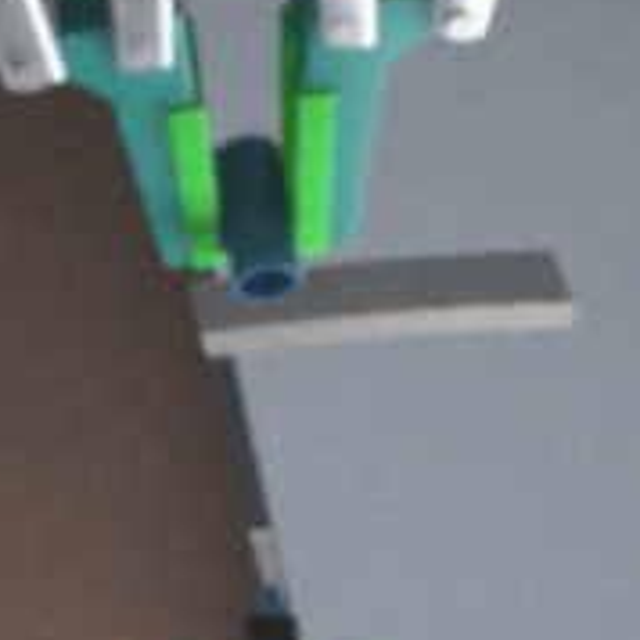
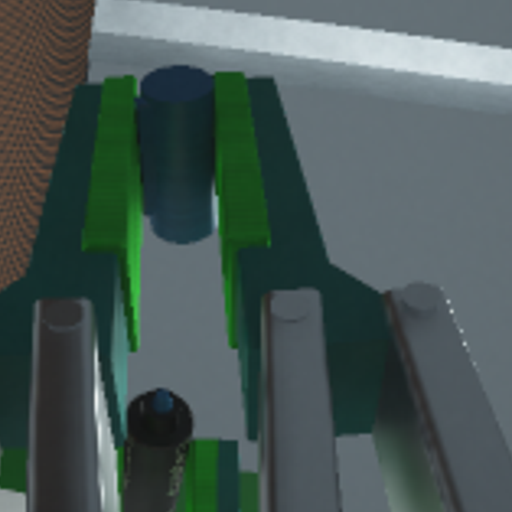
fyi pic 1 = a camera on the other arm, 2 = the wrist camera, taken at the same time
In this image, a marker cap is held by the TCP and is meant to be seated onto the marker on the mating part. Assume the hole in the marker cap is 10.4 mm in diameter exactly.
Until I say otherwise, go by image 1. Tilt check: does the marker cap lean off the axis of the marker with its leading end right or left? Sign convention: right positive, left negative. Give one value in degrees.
7.5
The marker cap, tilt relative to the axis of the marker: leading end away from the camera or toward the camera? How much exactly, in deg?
Toward, 9.1 deg
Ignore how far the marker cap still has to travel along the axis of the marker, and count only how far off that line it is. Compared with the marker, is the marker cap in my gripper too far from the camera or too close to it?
It's too far from the camera.
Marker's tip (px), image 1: (270, 585)
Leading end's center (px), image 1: (267, 284)
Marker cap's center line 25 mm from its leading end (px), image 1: (250, 173)
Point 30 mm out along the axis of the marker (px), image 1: (268, 401)
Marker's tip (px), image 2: (163, 394)
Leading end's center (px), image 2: (183, 223)
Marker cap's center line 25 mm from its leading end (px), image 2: (178, 107)
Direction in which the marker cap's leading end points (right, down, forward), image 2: [0.01, 0.86, 0.50]
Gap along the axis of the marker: 52.8 mm
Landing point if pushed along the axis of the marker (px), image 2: (162, 374)
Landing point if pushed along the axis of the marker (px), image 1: (269, 586)
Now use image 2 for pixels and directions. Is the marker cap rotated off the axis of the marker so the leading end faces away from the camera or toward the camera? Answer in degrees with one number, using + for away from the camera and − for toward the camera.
-8.0
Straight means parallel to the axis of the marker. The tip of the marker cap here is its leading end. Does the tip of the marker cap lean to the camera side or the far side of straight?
It leans to the camera side, by 8.0°.
